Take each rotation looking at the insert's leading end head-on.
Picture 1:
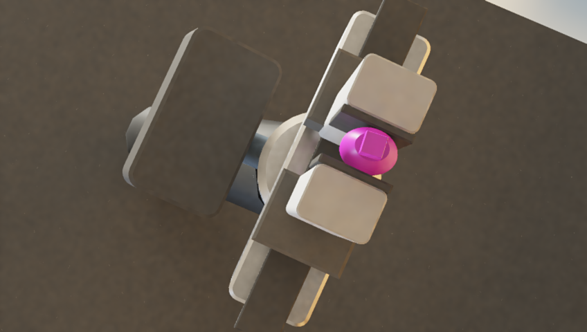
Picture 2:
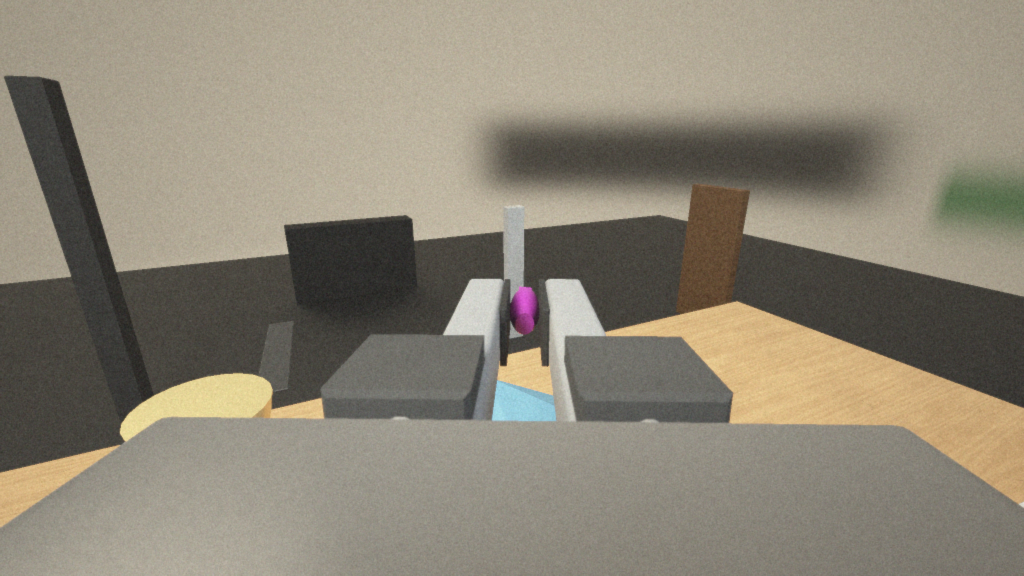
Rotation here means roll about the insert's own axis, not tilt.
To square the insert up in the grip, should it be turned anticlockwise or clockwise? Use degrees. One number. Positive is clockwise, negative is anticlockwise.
6
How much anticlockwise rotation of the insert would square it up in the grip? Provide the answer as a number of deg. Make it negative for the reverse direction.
-6
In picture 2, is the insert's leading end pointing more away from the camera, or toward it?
Away
